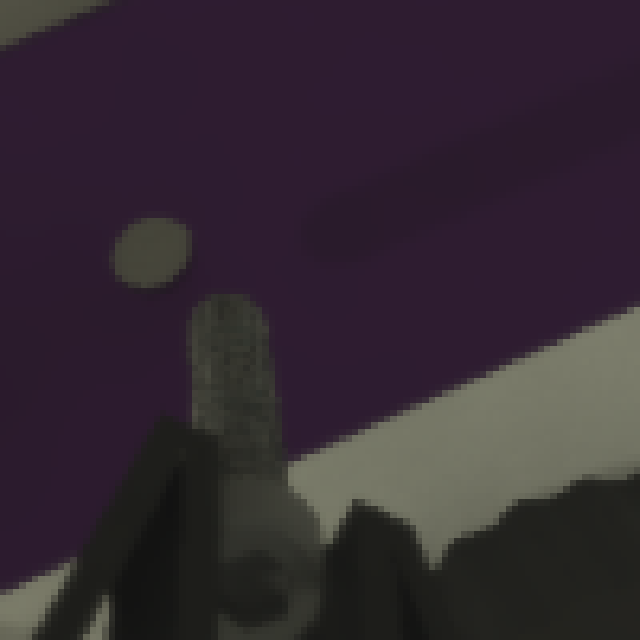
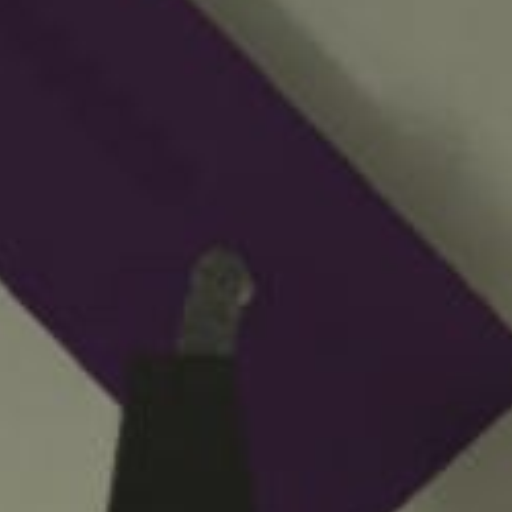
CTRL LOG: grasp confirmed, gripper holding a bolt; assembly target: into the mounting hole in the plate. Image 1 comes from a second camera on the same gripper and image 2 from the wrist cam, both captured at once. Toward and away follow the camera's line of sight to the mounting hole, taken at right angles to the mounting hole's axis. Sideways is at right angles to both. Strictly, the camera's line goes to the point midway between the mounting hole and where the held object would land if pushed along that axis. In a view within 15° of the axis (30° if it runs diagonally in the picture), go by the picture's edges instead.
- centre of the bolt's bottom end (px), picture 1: [227, 328]
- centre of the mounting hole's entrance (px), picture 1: [154, 257]
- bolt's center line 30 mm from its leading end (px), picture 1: [247, 532]
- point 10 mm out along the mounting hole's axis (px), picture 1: [188, 317]
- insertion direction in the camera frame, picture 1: [-0.24, -0.25, 0.94]
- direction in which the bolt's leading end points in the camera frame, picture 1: [-0.04, -0.21, 0.98]
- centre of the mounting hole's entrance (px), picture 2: [225, 287]
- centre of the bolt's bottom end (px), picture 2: [220, 272]
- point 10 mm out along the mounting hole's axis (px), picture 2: [212, 313]
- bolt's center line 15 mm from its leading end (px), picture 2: [205, 344]
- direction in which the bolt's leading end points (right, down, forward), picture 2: [0.11, -0.30, 0.95]
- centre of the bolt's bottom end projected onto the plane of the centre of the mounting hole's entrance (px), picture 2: [230, 253]
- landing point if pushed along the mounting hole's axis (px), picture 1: [199, 280]
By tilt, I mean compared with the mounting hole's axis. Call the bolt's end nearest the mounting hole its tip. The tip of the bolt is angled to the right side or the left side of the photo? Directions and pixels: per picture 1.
It is angled to the right side.
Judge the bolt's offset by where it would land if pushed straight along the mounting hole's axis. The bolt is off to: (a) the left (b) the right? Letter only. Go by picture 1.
b
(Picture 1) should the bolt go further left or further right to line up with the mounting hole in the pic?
further left
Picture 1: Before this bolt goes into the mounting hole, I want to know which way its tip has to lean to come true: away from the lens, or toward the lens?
Toward the lens
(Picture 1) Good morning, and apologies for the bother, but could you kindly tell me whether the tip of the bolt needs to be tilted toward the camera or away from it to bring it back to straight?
Toward
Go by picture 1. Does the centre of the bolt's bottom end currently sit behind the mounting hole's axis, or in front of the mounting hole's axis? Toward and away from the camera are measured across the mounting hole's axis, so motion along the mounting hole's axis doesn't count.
behind
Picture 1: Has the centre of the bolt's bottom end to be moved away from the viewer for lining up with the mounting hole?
no
